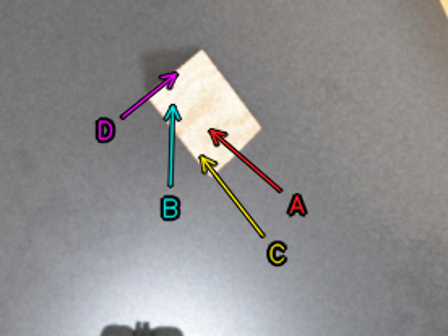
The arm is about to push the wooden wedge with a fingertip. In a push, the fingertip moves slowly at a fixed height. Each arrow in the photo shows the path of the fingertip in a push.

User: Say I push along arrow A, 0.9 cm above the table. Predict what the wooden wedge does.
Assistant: It slides along with almost no turn.
